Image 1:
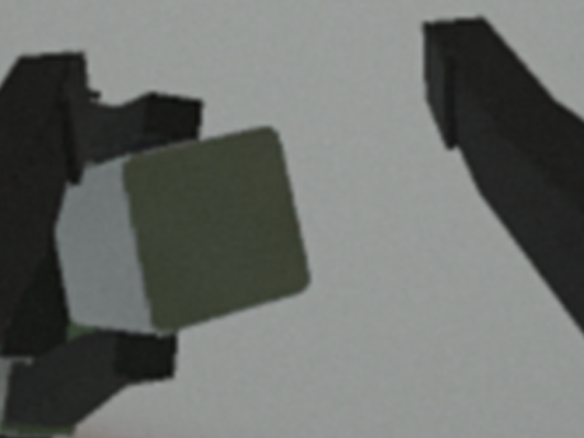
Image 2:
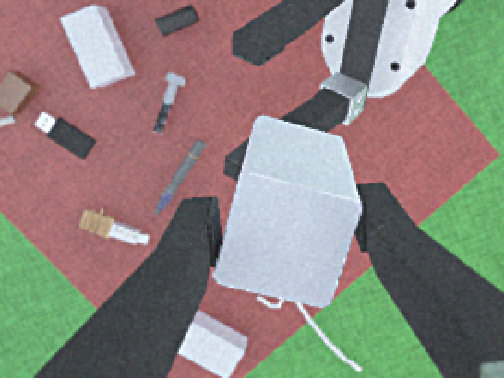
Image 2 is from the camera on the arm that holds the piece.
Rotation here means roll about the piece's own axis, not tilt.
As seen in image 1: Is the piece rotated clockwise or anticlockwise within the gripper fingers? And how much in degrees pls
Anticlockwise, 20 degrees
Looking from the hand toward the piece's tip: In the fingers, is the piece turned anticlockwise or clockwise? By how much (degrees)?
Clockwise, 20 degrees
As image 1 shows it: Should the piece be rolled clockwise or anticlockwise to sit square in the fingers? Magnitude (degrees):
Clockwise, 20 degrees
